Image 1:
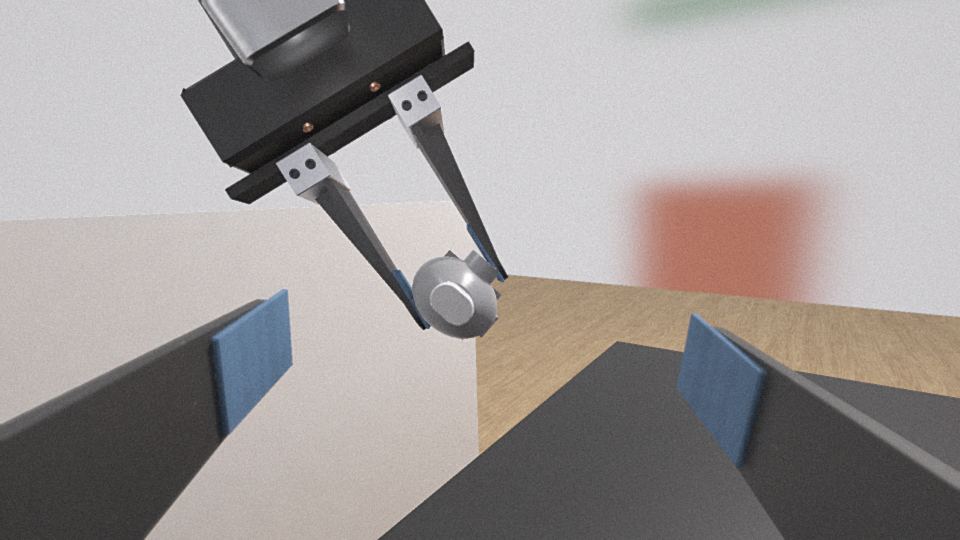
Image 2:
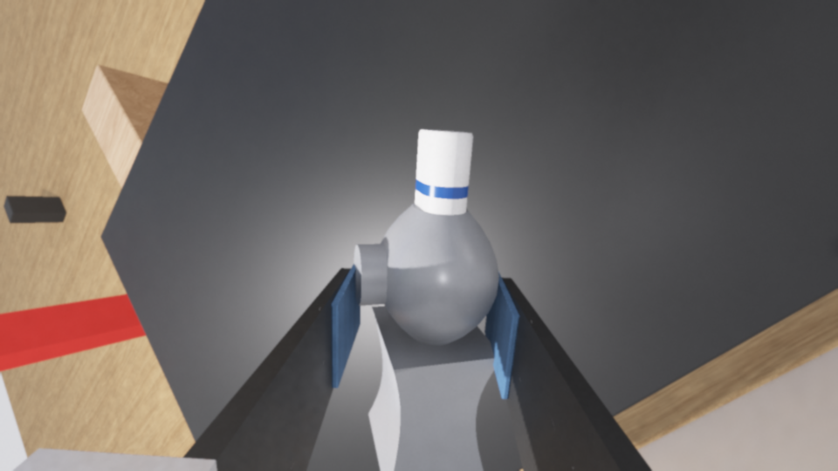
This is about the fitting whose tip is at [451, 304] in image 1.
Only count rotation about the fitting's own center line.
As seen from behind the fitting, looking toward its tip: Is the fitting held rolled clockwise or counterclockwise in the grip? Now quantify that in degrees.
Clockwise, 17°
